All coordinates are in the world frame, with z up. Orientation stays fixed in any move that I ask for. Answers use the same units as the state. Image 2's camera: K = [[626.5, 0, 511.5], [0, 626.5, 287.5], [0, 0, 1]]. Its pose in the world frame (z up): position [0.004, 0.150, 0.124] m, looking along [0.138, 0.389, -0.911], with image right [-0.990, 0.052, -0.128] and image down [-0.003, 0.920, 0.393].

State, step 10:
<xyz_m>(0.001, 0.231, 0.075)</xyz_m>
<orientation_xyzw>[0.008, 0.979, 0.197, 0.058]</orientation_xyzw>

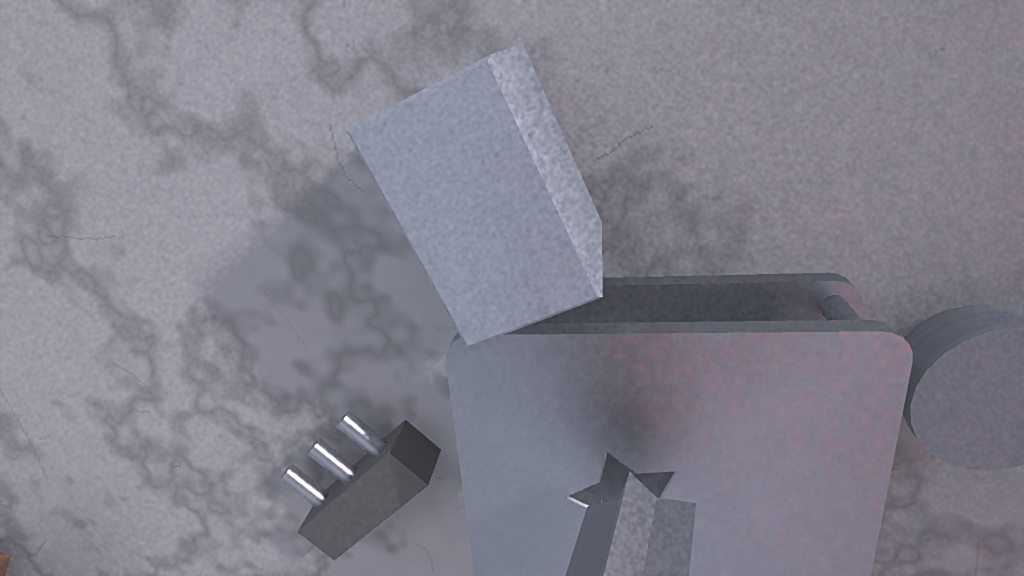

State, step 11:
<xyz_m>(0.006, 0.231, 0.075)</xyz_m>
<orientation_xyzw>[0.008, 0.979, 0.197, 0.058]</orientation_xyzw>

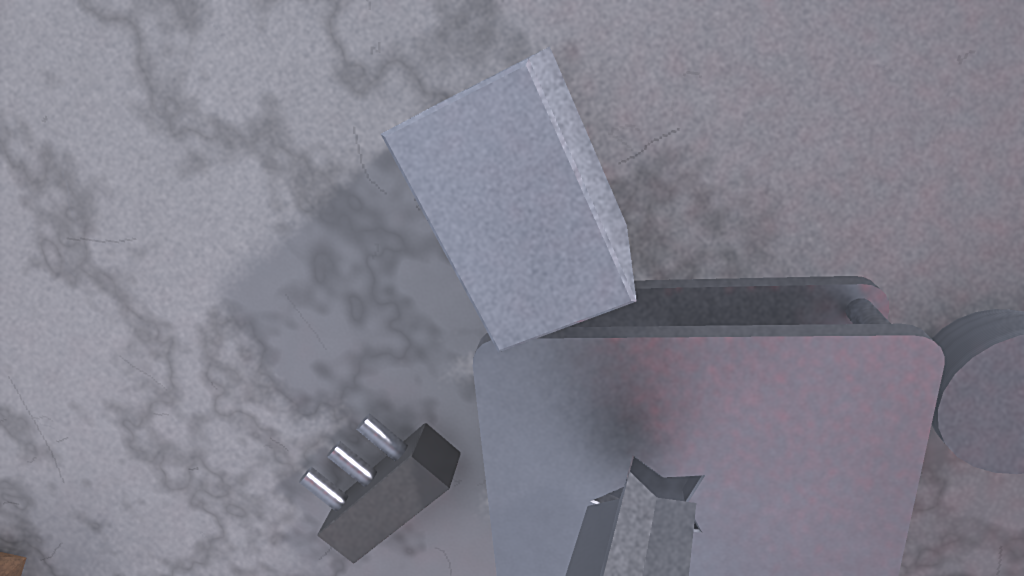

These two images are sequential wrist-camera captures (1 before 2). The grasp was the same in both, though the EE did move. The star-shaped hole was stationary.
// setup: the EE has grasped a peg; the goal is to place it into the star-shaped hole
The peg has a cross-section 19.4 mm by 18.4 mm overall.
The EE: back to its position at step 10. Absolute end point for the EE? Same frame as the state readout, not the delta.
(0.001, 0.231, 0.075)
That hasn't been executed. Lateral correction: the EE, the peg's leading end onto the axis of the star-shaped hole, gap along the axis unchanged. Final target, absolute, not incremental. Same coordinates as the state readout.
(0.004, 0.237, 0.075)
